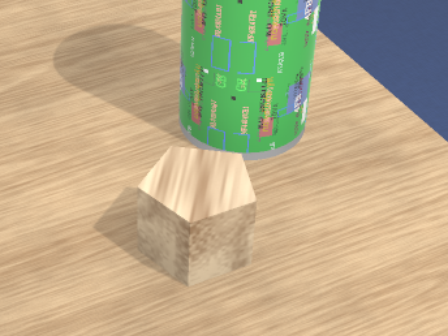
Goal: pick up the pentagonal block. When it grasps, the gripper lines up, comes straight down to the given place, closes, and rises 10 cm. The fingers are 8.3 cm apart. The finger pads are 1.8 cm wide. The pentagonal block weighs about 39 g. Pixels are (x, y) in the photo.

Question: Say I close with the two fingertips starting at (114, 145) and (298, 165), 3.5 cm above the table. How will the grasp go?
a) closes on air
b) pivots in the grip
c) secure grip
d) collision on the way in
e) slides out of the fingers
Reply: c
